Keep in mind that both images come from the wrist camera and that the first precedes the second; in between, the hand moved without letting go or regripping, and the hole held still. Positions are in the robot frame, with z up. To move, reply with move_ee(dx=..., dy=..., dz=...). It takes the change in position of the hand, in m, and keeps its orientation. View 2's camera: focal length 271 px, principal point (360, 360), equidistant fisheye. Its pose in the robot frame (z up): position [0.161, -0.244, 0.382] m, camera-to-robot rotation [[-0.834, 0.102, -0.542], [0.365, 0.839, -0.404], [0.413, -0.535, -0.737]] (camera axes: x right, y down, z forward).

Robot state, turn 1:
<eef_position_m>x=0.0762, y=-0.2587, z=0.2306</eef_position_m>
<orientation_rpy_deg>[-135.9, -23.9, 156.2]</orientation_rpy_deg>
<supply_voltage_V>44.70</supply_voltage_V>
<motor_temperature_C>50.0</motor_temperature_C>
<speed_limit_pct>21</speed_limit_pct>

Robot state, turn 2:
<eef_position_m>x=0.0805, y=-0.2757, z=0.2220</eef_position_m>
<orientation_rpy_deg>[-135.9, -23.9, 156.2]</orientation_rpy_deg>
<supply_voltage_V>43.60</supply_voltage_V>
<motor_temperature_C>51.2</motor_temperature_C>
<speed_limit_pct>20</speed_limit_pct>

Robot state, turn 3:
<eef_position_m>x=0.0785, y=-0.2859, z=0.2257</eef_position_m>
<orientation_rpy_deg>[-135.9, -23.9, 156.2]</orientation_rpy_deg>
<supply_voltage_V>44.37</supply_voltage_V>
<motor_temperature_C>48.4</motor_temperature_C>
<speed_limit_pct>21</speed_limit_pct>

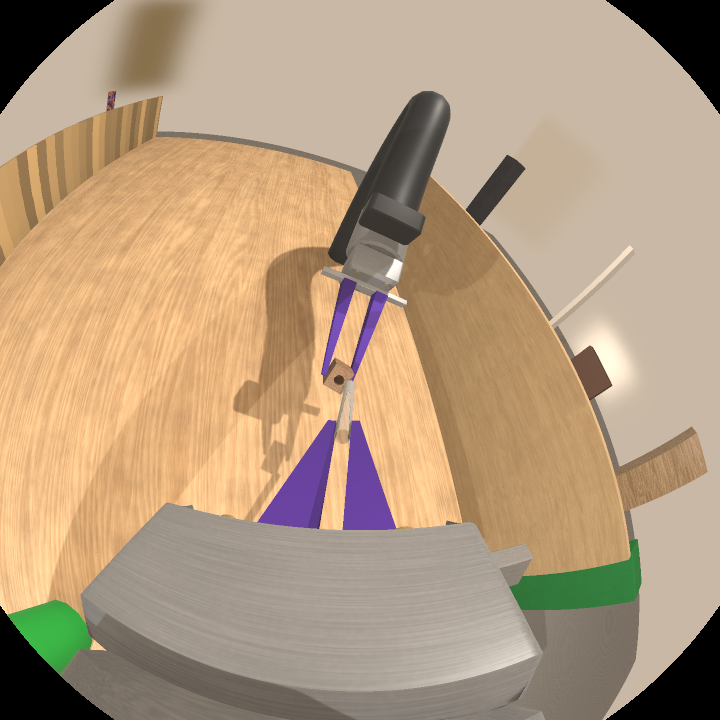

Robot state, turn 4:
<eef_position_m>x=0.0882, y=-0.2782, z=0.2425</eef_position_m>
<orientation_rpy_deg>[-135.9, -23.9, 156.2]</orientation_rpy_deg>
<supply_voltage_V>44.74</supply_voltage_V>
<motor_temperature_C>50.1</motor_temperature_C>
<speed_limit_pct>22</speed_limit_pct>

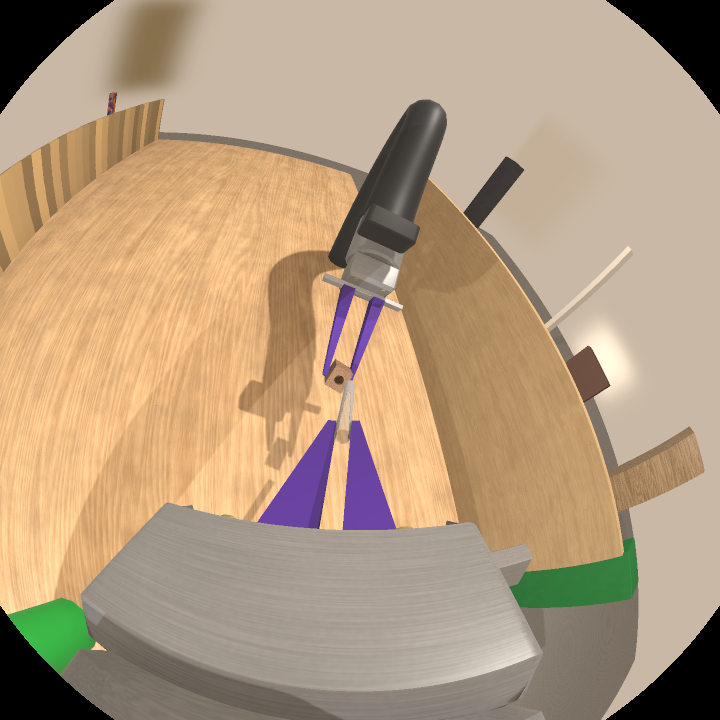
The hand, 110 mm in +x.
move_ee(dx=0.1100, dy=0.0000, dz=0.0000)
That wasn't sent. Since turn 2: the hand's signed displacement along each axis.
x=0.0077, y=-0.0025, z=0.0205
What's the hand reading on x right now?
0.0882
